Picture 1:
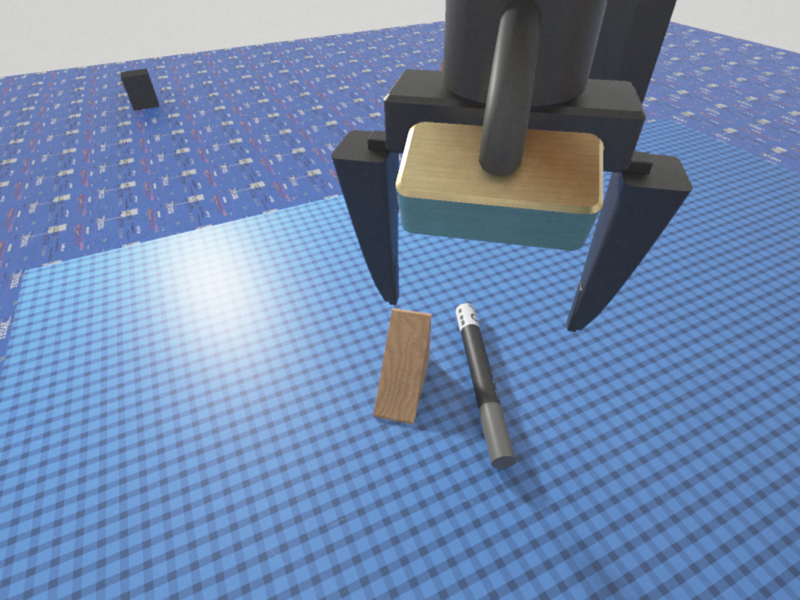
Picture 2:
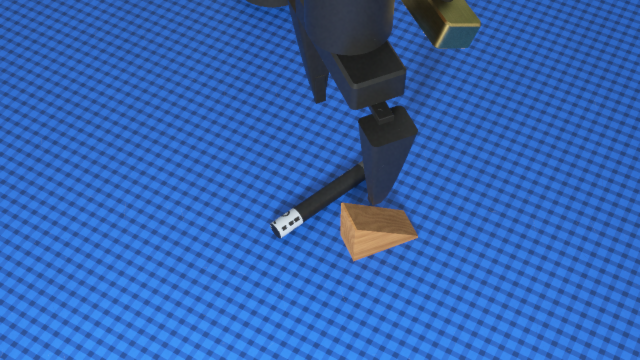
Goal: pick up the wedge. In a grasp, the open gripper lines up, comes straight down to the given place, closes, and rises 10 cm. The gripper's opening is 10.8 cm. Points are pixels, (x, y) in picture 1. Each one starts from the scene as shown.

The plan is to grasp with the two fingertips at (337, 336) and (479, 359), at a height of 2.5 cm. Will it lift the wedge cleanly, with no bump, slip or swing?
Yes

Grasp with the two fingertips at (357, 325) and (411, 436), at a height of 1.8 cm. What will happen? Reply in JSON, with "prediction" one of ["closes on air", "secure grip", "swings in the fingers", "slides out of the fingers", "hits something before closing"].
{"prediction": "slides out of the fingers"}

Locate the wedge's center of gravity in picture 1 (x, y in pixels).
(405, 362)

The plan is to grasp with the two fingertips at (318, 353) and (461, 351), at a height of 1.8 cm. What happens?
It's held firmly, and lifts cleanly.

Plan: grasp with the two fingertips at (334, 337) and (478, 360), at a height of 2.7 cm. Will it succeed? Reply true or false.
true

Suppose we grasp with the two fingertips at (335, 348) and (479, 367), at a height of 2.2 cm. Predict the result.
It's held firmly, and lifts cleanly.
